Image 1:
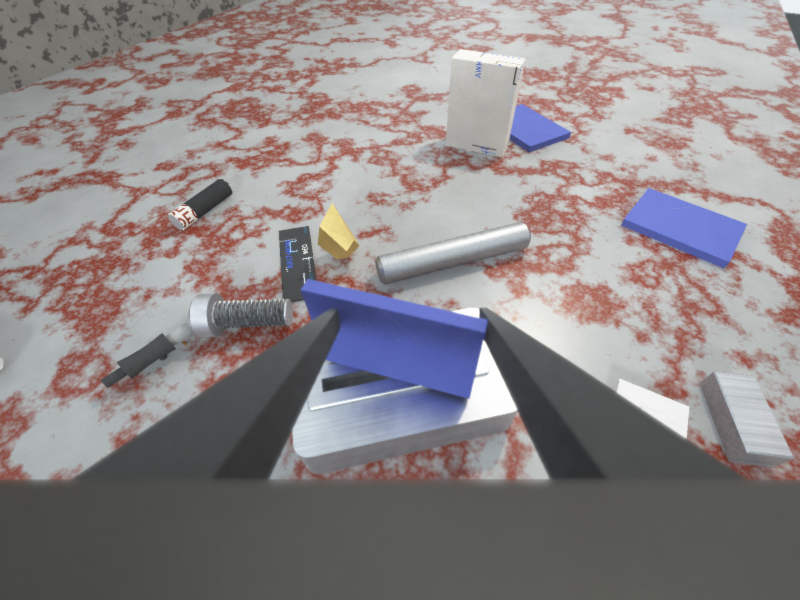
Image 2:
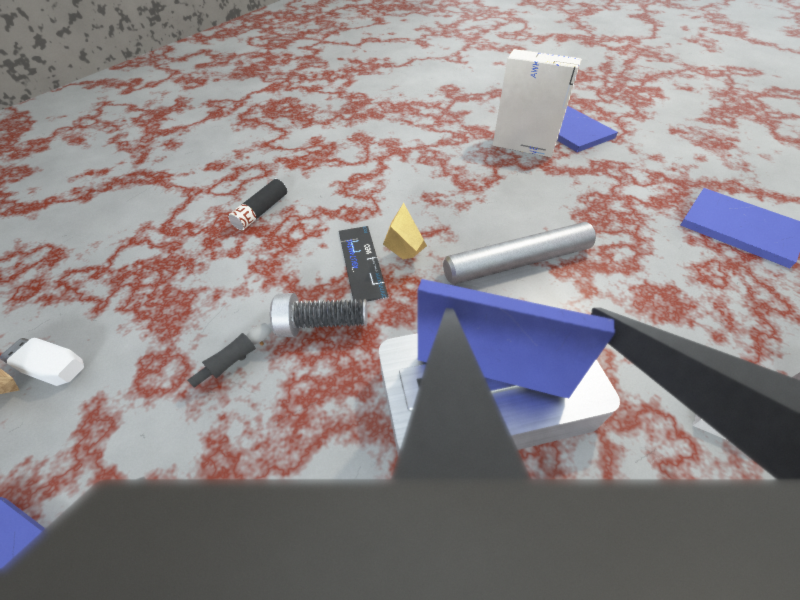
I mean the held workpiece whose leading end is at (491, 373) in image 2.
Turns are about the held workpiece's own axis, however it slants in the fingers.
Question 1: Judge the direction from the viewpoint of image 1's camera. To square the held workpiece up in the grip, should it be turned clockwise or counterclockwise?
Counterclockwise

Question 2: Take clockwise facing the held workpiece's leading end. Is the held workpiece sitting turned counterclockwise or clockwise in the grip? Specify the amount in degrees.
Counterclockwise, 17.1°

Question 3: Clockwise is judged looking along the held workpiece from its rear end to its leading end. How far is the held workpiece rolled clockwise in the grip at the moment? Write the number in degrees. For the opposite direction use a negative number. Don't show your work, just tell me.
17.1
